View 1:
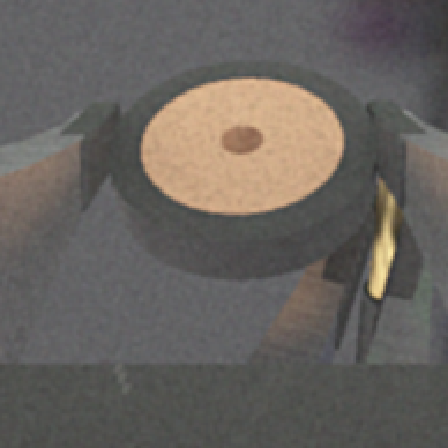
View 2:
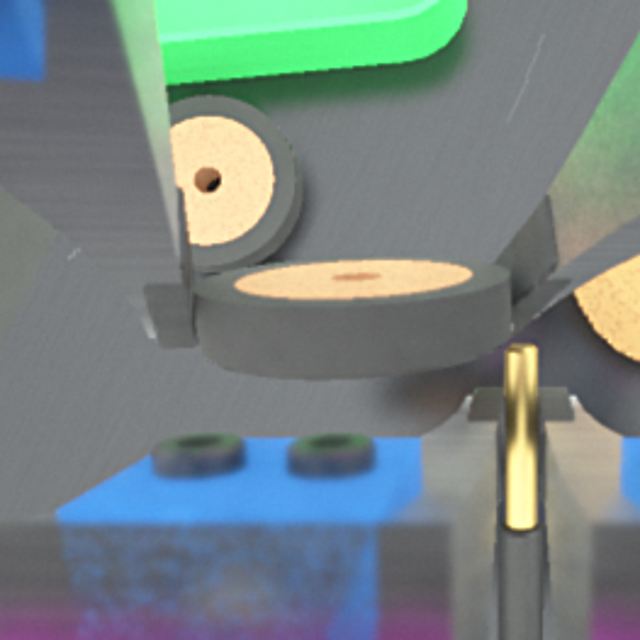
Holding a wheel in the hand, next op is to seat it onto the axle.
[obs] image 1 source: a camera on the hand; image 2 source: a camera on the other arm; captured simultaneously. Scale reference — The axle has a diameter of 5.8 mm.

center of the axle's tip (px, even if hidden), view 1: (394, 174)
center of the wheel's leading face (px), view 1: (245, 180)
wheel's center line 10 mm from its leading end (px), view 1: (242, 140)
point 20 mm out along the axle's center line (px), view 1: (403, 92)
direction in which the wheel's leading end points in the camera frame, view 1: [0.06, 0.79, 0.62]
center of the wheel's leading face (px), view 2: (360, 339)
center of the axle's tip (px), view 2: (521, 346)
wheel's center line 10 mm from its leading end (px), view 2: (356, 277)
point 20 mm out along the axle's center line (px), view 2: (522, 231)
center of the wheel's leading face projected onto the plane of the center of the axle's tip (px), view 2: (361, 363)
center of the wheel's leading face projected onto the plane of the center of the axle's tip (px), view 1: (245, 194)

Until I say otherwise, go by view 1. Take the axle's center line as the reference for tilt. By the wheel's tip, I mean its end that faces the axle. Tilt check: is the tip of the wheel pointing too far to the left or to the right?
right

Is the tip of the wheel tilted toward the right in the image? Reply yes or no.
yes

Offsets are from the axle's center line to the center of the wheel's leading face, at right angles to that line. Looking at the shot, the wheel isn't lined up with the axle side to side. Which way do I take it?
Right

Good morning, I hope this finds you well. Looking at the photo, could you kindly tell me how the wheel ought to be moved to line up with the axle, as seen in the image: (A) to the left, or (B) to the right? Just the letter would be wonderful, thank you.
B

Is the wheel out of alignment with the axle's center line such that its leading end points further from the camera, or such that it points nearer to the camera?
further

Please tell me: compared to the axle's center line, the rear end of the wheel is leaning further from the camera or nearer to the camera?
nearer

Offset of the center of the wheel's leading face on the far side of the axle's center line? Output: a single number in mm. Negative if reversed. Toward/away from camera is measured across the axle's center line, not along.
-7.7

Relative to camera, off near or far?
Near

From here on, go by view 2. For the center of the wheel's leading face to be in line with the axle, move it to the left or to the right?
right

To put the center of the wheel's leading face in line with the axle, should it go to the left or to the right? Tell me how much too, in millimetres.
right, 27.0 mm

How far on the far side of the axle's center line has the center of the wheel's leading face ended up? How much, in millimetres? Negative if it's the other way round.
-11.7

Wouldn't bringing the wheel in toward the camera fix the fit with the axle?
No

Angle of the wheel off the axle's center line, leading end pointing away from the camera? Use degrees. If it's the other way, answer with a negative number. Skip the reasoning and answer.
2

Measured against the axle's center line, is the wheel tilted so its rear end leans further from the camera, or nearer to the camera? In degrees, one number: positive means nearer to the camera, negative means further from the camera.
2
